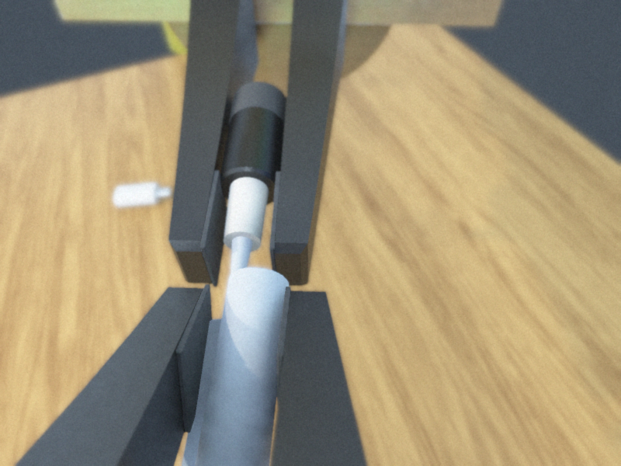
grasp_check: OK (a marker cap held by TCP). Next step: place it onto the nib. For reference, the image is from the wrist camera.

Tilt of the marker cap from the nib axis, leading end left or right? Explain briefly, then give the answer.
Leading end at [259, 280]
20 mm back along its center line: [242, 398]
If it were straight, that would be at [247, 396]
The difference has a component of 4.5 px left
At about 6.65 px/mm, that's 4.5 / 6.65 = 0.7 mm
Its back end leans asin(0.7 / 20) = 2° that way, so its leading end points right
Answer: right

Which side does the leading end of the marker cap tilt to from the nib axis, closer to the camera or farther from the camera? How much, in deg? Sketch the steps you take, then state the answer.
If it were straight, the marker cap would be seen about 60° from end-on
It's seen about 64° from end-on
Its back end leans 64 - 60 = 4° farther from the camera, so its leading end points closer to the camera
Answer: 4° closer

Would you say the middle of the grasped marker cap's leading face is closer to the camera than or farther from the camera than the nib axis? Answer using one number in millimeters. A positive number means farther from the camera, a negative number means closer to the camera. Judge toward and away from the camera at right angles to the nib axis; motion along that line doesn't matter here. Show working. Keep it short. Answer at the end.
Leading end at [259, 280], nib at [237, 282]
Gap along the axis ≈ 0.5 mm
Pushed straight on, it lands at [259, 278]
Its miss has a component of 6.4 px closer to the camera
Scale that way ≈ 2.84 px/mm
Offset = 6.4 / 2.84 = 2.3 mm
Answer: -2.3
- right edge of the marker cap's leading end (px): [288, 284]
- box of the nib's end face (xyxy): [230, 279, 243, 285]
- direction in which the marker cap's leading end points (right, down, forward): [0.07, -0.84, 0.54]
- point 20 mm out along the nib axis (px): [221, 395]
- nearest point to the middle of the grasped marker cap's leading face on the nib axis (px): [236, 284]
